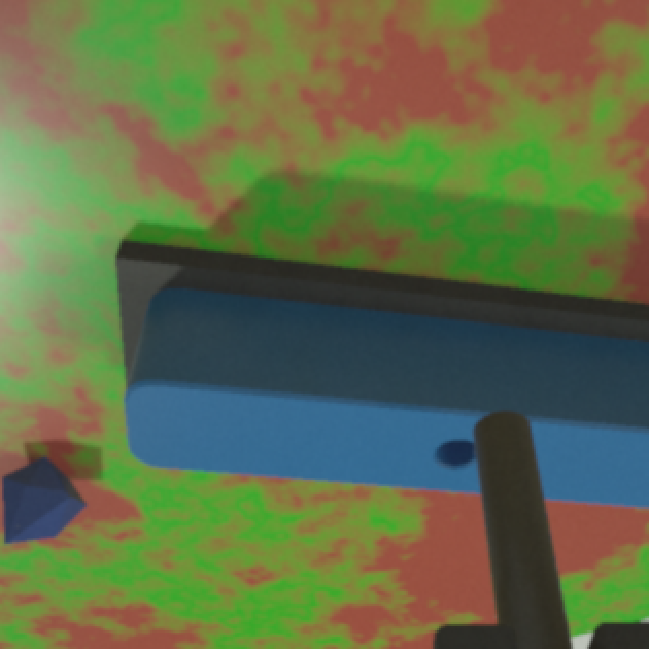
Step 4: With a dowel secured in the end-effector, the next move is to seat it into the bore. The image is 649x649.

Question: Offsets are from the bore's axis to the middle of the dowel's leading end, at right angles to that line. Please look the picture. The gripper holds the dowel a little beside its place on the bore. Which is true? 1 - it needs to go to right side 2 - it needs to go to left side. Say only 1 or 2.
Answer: 2
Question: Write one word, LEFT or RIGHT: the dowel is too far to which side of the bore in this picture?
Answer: RIGHT
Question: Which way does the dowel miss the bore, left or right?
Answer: right
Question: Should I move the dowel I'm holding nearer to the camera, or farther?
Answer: I should move it farther.
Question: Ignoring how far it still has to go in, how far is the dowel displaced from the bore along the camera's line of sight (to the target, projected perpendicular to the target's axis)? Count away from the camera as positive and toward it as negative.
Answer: -33.4 mm
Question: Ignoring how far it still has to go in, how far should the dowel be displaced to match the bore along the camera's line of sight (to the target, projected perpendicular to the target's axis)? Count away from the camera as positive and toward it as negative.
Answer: +33.4 mm
